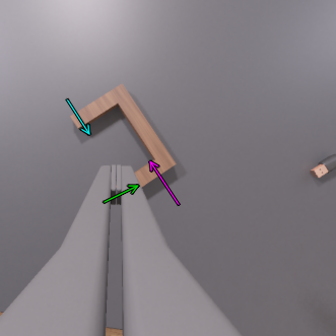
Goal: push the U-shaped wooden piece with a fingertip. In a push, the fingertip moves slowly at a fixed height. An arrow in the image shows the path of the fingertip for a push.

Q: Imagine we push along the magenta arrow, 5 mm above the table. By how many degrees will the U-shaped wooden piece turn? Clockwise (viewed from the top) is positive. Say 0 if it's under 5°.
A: 0
